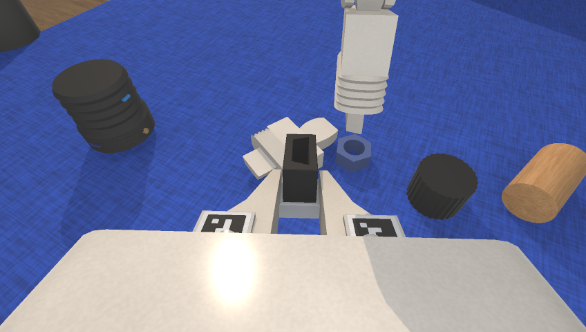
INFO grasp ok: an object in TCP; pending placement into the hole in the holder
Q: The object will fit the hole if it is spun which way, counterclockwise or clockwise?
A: counterclockwise
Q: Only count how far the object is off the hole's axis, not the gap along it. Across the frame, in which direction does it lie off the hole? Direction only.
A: right
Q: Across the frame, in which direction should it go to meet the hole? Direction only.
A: left
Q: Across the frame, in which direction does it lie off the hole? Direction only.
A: right
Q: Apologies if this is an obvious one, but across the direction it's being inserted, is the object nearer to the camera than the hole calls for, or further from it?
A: further
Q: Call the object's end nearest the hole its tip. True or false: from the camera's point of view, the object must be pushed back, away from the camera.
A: False
